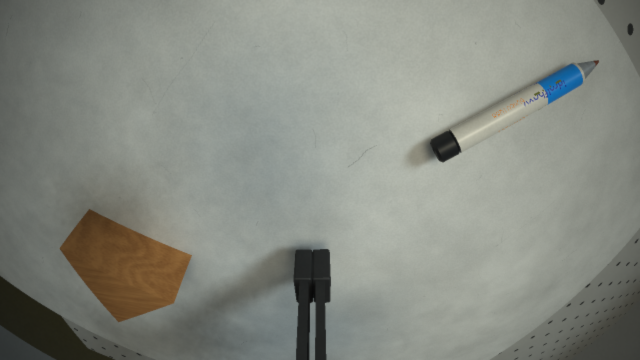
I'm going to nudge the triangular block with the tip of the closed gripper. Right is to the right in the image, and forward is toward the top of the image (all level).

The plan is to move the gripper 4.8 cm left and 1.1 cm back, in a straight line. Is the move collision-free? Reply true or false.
true

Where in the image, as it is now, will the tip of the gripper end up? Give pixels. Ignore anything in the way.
(217, 274)

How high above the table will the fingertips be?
0.8 cm

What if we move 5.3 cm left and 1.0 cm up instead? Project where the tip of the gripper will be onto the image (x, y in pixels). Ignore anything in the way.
(196, 274)
